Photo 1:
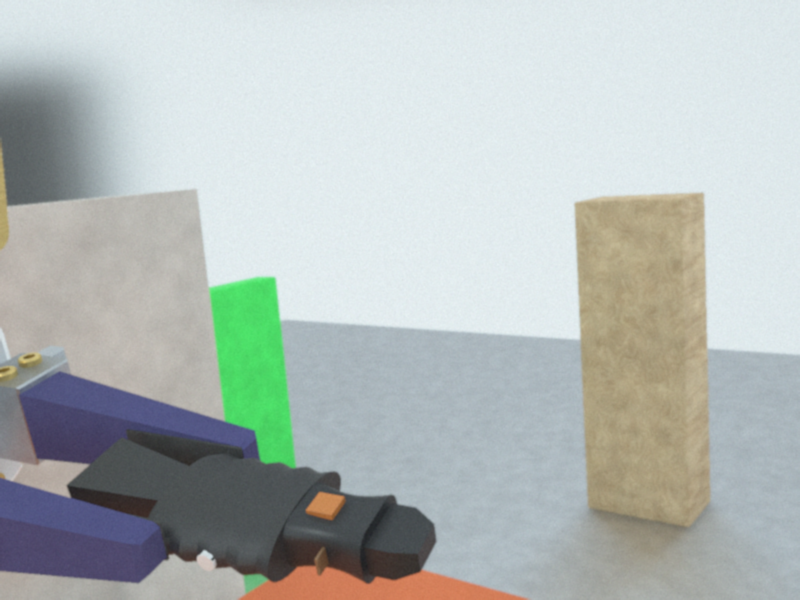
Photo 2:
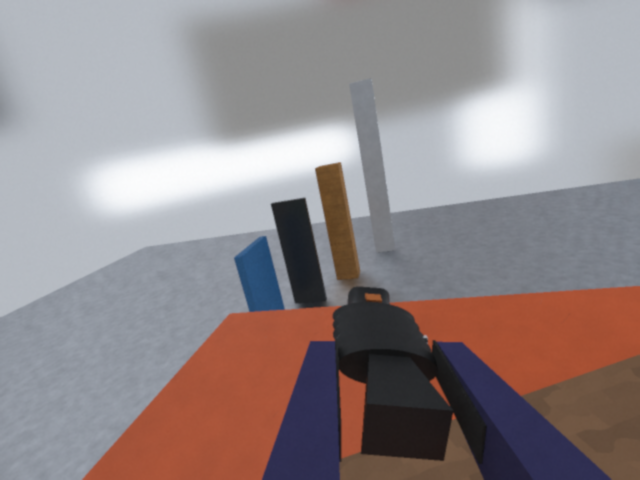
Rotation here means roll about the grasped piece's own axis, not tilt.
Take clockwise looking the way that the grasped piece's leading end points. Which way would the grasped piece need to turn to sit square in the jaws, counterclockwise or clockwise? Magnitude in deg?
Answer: Counterclockwise, 5 degrees

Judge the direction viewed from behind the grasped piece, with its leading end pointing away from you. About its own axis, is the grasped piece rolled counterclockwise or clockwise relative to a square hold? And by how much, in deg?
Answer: Clockwise, 5 degrees

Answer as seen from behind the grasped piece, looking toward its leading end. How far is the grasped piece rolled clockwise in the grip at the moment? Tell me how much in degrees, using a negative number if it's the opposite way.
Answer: 5
